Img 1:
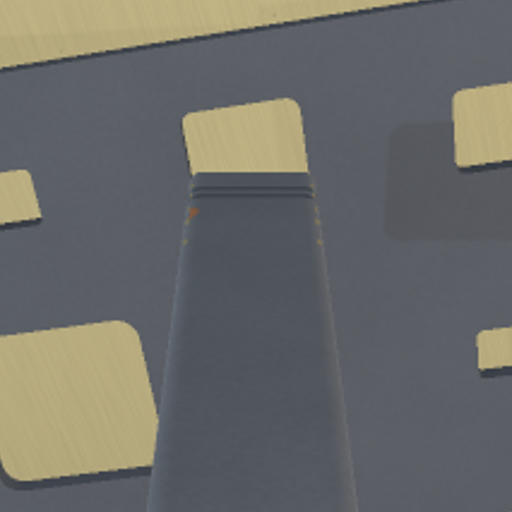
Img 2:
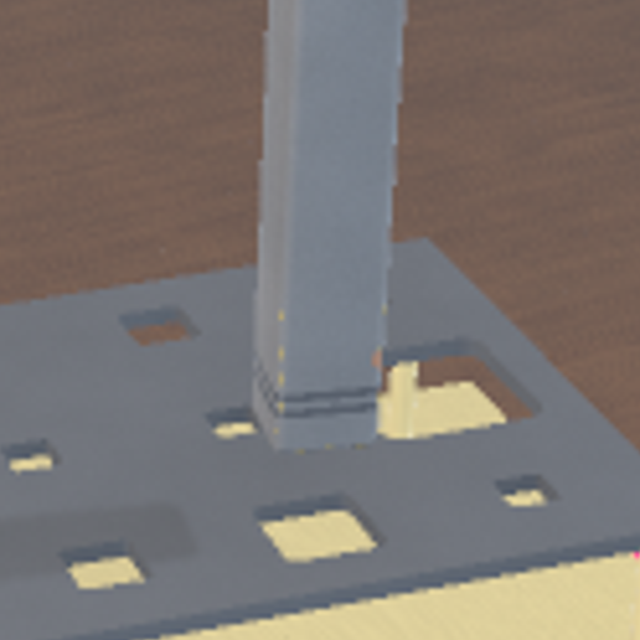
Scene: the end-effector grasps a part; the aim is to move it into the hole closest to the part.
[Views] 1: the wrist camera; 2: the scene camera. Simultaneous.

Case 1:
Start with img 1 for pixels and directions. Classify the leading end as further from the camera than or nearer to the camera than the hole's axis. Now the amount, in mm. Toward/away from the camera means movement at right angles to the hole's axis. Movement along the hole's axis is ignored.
Further, 3.6 mm

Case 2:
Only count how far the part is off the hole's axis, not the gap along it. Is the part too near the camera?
No

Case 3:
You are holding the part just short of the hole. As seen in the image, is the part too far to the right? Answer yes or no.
Yes

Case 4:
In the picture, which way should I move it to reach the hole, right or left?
left

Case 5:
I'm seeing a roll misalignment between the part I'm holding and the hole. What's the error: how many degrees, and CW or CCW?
9° CW

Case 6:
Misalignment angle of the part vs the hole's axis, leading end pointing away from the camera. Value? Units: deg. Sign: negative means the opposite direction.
0

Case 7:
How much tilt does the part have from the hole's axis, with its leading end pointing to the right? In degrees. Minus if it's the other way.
-1

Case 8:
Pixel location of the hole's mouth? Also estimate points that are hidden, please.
(247, 165)

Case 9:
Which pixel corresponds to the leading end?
(252, 230)

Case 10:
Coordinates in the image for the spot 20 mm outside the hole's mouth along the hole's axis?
(245, 212)

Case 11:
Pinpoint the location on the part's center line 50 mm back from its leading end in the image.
(252, 401)

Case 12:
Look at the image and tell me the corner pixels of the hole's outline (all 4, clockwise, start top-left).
(178, 115), (298, 96), (313, 213), (199, 229)

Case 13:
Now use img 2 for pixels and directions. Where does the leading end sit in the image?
(313, 426)

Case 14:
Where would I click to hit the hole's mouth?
(319, 526)

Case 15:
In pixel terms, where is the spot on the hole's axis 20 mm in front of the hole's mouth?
(325, 421)

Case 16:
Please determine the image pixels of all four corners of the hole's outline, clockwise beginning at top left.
(248, 509), (347, 491), (391, 544), (289, 562)

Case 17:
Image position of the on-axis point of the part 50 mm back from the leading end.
(328, 147)

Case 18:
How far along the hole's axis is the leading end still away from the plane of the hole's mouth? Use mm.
17.1 mm

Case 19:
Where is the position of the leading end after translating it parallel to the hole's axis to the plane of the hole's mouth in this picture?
(308, 515)

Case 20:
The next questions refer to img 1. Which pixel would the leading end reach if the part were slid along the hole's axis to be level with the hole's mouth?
(253, 188)

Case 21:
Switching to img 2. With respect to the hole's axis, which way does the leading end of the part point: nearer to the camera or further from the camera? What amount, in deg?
0 deg
